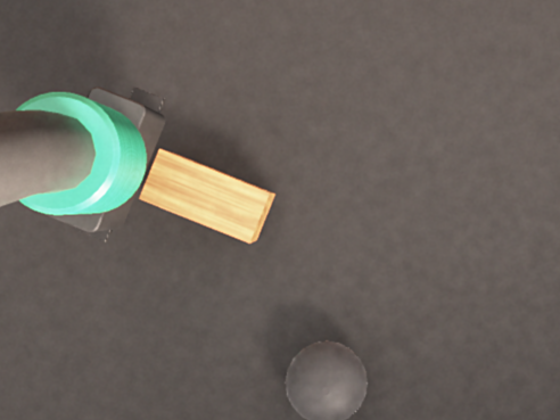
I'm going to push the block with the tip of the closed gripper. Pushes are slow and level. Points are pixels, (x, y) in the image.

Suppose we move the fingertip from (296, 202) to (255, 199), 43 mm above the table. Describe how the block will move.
It slides along with almost no turn.
